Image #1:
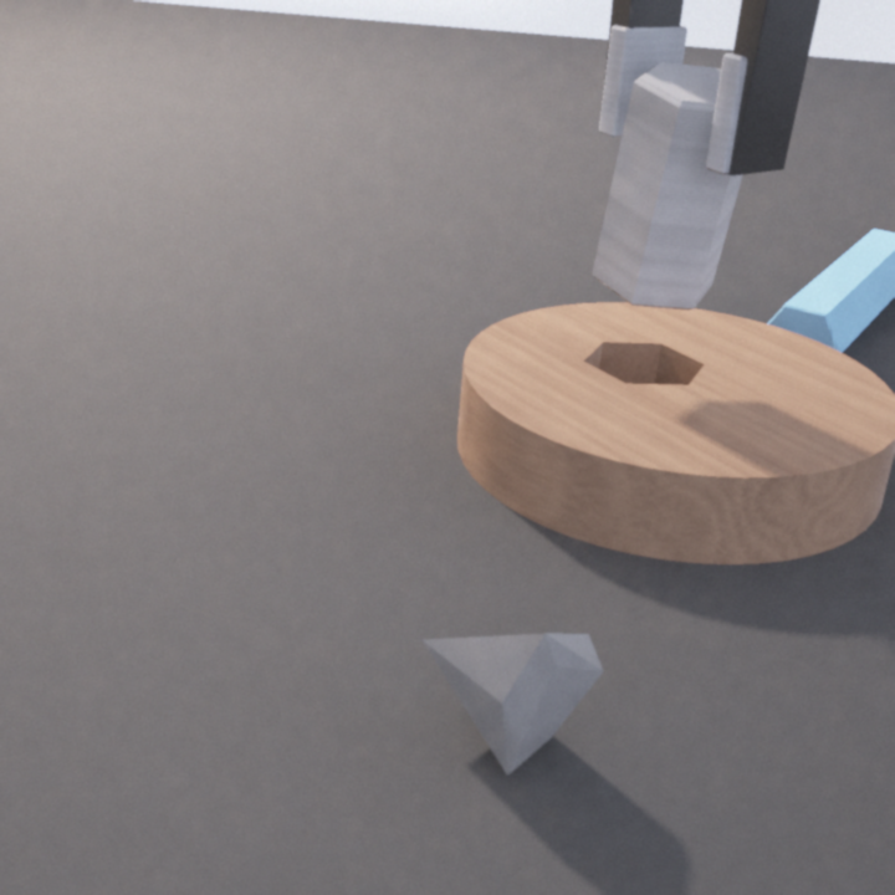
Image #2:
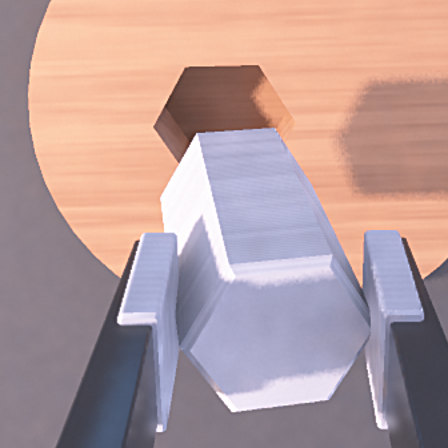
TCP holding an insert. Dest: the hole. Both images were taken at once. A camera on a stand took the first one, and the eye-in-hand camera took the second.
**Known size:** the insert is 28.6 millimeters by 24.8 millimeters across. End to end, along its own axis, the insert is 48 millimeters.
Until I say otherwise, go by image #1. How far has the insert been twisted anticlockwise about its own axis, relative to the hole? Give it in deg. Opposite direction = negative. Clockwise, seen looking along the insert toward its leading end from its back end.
-1

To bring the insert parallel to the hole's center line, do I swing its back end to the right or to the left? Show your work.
Leading end at [651, 284]
30 mm back along its center line: [681, 162]
If it were straight, that would be at [670, 155]
The difference has a component of 12.3 px to the right
At about 4.6 px/mm, that's 12.3 / 4.6 = 2.7 mm
Its back end leans asin(2.7 / 30) = 5° that way, so its leading end points to the left
Answer: Left

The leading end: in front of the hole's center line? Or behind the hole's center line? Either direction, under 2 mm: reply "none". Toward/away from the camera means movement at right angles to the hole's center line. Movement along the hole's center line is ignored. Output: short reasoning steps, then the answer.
Image #1: leading end at [651, 284], hole at [644, 362]
Image #2: leading end at [236, 188], hole at [224, 125]
Let g be the gap along the axis, d the offset away from image #1's camera, and s the offset to the right in image #1
s ≈ -1.1 mm
In image #1 it looks 18.2 mm out along the axis: 0.93 g + 0.37 d = 18.2
In image #2 it looks 3.7 mm across the axis (right is positive): -0.8 d + 0.6 s = 3.7
Solving: g = 21.7 mm, d = -5.4 mm
Answer: In front

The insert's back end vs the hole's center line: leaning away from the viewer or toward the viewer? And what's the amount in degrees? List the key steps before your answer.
If it were straight, the insert would be seen about 72° from end-on
It's seen about 64° from end-on
Its back end leans 72 - 64 = 8° toward the viewer, so its leading end points away from the viewer
Answer: Toward, 8°
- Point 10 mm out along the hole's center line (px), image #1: [650, 324]
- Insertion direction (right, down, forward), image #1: [-0.07, 0.90, 0.44]
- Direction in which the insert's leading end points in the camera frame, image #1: [-0.13, 0.81, 0.58]
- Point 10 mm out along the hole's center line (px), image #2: [222, 142]
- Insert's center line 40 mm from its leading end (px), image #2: [273, 308]
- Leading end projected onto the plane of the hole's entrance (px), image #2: [239, 145]
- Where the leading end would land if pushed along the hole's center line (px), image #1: [638, 370]

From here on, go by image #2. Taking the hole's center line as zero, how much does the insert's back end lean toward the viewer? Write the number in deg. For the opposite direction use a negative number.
-1

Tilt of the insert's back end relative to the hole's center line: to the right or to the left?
Right

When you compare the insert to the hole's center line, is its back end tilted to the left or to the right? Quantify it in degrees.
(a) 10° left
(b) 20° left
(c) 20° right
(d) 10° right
d
